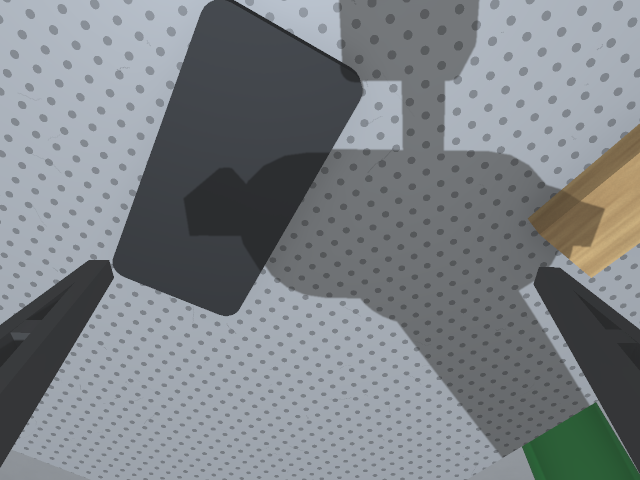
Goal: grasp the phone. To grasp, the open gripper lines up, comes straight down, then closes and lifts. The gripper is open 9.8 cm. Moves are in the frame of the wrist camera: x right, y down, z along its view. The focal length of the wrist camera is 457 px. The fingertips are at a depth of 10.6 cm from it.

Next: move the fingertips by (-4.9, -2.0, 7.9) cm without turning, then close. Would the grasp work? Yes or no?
No

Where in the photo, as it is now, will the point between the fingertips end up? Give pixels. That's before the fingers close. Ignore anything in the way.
(201, 209)

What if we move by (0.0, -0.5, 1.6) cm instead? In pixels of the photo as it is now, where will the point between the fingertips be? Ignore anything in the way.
(322, 247)

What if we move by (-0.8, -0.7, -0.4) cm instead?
(286, 243)

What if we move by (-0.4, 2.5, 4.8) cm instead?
(309, 335)

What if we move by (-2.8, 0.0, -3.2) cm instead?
(148, 286)
